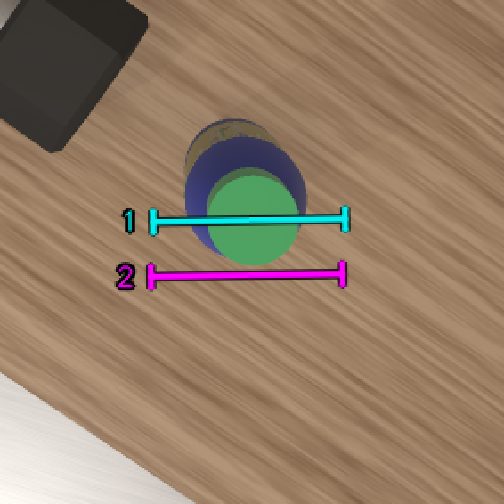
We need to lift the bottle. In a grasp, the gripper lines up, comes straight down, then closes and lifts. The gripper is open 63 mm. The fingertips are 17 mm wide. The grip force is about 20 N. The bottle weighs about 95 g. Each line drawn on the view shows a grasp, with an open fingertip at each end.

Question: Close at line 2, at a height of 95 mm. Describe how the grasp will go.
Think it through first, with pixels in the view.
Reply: Open fingertips: (150, 276) and (342, 273)
Way in: clear.
The fingers overlap it by 19 mm from their tips.
They meet a corner or a slope.
That's too steep for friction to hold.
Answer: It slips out as the fingers close.
